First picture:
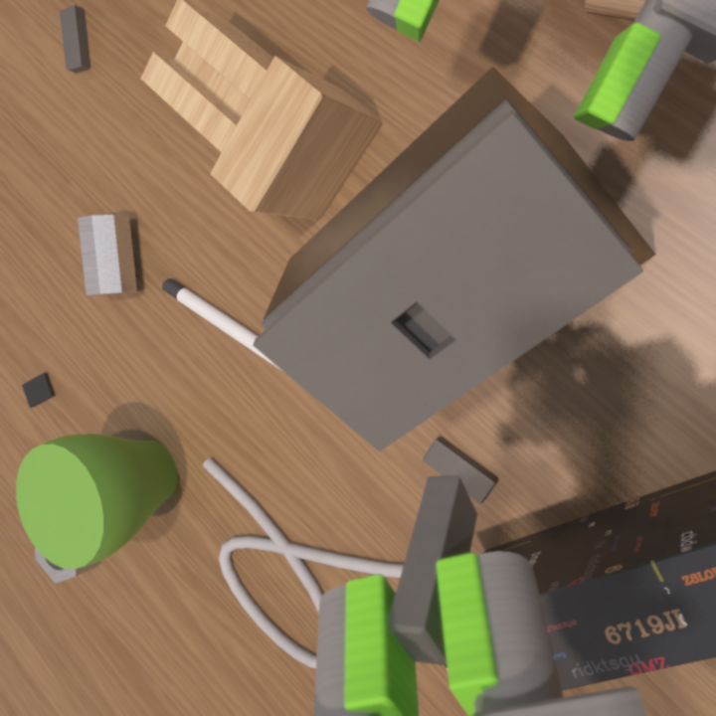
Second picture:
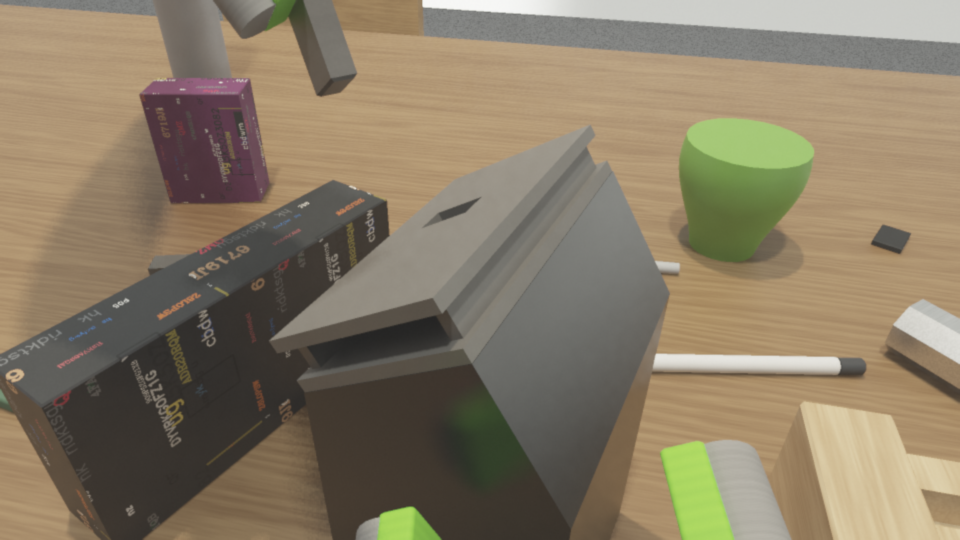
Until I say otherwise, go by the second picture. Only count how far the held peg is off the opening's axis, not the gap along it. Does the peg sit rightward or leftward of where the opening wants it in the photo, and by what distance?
Leftward, 9 mm

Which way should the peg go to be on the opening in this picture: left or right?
right

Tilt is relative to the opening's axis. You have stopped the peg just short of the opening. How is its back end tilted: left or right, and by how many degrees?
Right, 11°

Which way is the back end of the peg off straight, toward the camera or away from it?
Away from the camera, by 12°.

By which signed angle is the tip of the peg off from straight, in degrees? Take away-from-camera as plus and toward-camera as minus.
-12°

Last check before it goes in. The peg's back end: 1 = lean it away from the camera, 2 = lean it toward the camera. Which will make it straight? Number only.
2

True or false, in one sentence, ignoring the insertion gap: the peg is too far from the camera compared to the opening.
True, it is too far from the camera.

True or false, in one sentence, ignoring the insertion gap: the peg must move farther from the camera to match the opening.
False, it must not move farther from the camera.

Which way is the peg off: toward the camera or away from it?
Away from the camera, 16 mm.
